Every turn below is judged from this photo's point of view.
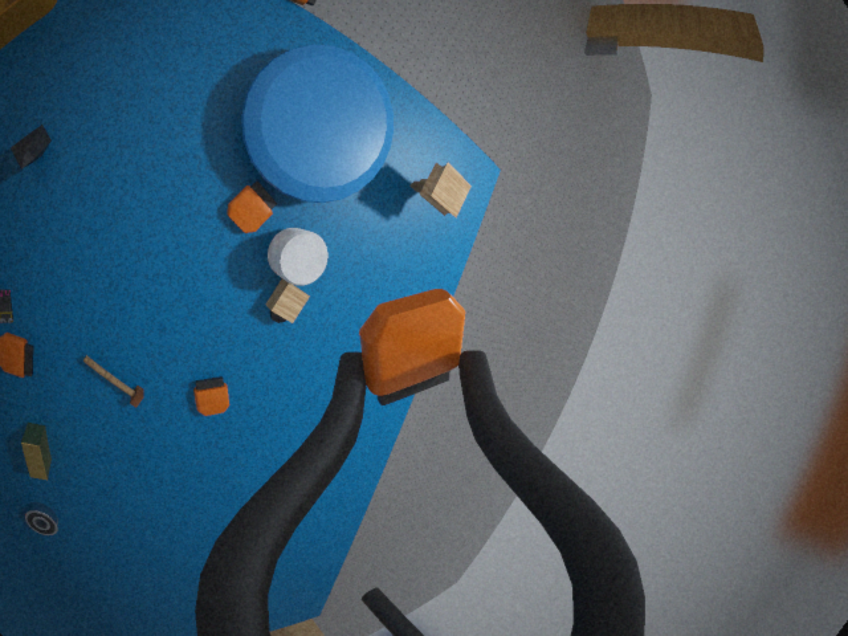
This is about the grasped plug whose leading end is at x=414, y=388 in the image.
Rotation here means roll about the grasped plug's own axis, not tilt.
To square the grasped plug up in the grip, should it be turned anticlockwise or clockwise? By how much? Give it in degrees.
clockwise, 26°
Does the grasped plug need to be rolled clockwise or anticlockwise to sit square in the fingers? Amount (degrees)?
clockwise, 26°
